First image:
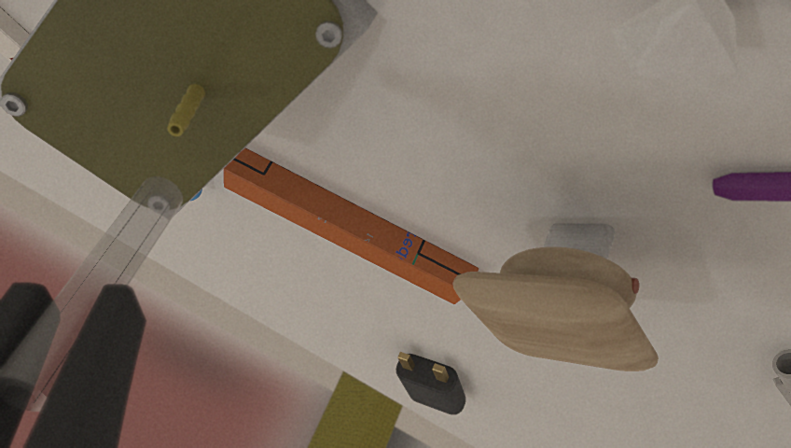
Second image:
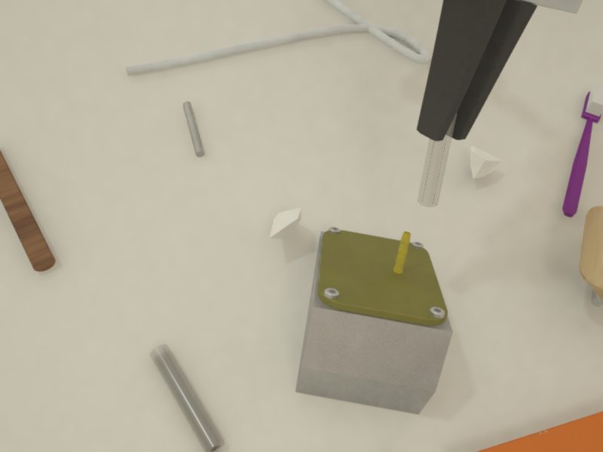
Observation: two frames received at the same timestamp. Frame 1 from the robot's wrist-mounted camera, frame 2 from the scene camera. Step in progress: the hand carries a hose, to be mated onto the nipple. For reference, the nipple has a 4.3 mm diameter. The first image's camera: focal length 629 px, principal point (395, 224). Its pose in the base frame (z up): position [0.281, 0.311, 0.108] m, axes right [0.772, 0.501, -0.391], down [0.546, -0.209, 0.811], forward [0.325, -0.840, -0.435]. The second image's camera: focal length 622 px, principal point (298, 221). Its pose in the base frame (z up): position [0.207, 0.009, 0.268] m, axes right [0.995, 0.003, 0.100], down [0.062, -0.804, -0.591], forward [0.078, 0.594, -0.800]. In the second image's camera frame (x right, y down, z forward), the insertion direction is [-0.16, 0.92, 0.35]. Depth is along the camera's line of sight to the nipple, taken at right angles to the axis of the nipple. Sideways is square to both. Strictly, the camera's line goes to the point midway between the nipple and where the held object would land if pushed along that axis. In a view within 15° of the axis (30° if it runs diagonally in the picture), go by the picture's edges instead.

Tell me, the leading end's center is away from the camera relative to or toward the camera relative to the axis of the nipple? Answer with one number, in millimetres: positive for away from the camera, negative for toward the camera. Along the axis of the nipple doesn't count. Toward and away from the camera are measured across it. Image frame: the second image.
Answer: -2.6
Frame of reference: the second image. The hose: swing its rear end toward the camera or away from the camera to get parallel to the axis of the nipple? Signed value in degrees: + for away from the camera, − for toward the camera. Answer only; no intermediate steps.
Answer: 8
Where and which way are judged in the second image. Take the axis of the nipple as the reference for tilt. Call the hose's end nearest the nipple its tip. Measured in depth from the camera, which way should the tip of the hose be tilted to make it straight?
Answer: Toward the camera
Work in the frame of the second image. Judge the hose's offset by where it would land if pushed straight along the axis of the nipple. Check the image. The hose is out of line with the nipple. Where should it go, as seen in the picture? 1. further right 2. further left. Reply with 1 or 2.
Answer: 2
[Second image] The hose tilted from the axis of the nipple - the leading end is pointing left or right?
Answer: right
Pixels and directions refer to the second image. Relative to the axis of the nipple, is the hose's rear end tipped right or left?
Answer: left
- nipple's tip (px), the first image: (175, 129)
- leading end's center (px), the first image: (163, 192)
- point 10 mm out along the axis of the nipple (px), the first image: (162, 152)
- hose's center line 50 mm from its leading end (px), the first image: (24, 388)
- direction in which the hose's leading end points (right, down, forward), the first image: [0.15, -0.64, 0.76]
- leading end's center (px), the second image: (427, 202)
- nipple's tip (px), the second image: (407, 232)
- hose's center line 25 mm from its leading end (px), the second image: (438, 148)
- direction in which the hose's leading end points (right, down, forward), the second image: [-0.08, 0.88, 0.47]
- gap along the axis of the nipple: 16.5 mm
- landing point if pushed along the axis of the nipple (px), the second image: (418, 237)
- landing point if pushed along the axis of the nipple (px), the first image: (183, 152)
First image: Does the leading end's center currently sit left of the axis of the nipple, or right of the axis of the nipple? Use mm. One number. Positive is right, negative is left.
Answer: 4.0
